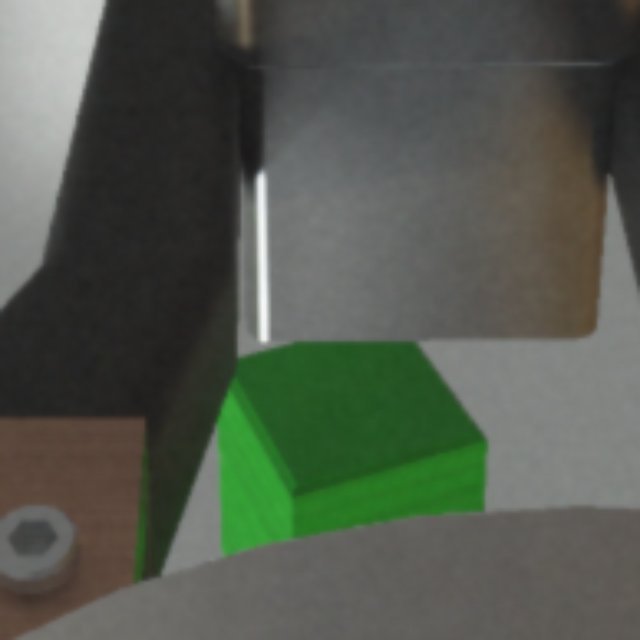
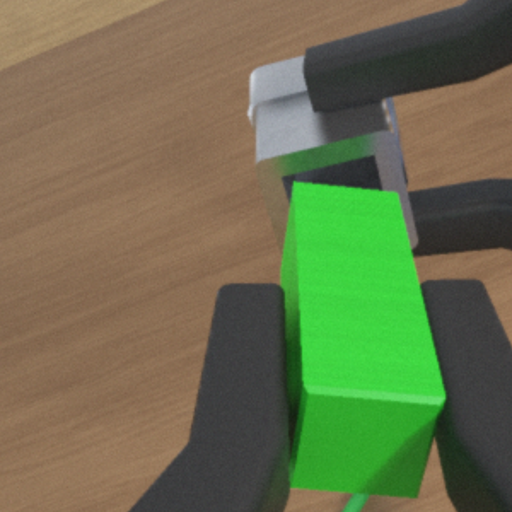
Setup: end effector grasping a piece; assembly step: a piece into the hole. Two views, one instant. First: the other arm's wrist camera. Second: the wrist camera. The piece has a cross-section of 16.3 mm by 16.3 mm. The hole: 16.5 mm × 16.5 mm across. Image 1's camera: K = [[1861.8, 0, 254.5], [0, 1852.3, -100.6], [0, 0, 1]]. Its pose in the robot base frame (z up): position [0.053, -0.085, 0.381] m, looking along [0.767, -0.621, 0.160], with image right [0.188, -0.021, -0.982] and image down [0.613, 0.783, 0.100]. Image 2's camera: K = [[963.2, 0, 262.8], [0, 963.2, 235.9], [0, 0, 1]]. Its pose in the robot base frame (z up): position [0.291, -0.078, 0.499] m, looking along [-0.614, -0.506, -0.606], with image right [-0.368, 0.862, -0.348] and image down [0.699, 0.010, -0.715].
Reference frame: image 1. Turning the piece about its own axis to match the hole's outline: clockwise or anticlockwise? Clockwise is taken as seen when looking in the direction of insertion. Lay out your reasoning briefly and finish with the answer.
Across its tip, its midline runs from (259, 419) to (433, 370)
Matched to the hole, that would run from (252, 395) to (443, 393)
So it's rolled about 22° clockwise
Final answer: anticlockwise

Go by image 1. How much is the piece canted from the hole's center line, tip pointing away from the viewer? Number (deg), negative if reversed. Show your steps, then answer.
Tip at (347, 394)
10 mm back along its center line: (347, 490)
If it were straight, that would be at (347, 490)
The difference has a component of 0.0 px away from the viewer
At about 8.86 px/mm, that's 0.0 / 8.86 = 0.0 mm
Its tail end leans asin(0.0 / 10) = 0° that way
Final answer: 0

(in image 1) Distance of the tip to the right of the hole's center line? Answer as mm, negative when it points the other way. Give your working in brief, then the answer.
Tip at (347, 394), hole at (410, 234)
Gap along the axis ≈ 15.5 mm
Pushed straight in, it lands at (348, 234)
Its miss has a component of 62.0 px to the left
Scale that way ≈ 13.33 px/mm
Offset = 62.0 / 13.33 = 4.7 mm
Final answer: -4.7

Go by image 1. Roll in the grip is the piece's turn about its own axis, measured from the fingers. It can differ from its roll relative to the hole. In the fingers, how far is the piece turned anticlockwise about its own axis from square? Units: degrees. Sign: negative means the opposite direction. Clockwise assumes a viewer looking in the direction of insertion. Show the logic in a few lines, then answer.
Across its tip, its midline runs from (259, 419) to (433, 370)
Square in the fingers, that would run from (255, 410) to (438, 378)
So it's rolled about 8° clockwise
Final answer: -8
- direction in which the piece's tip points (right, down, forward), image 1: [-0.02, -0.90, -0.44]
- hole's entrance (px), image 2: (338, 206)
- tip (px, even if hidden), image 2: (337, 229)
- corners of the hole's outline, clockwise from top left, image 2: (281, 176), (374, 154), (393, 234), (304, 254)
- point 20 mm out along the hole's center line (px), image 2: (346, 268)
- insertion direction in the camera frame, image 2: [0.00, -0.52, 0.85]
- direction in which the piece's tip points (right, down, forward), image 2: [0.00, -0.52, 0.85]
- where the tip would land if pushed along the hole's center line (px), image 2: (331, 183)
